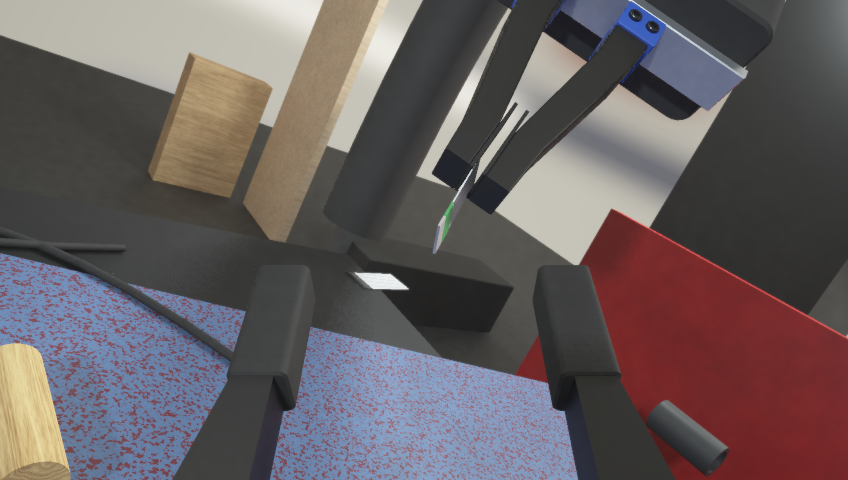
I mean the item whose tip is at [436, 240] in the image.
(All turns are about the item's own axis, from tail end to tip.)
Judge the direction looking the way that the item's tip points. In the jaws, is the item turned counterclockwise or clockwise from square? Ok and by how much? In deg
Clockwise, 15°

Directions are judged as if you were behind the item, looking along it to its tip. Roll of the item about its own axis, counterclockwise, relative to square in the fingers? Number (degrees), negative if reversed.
-15
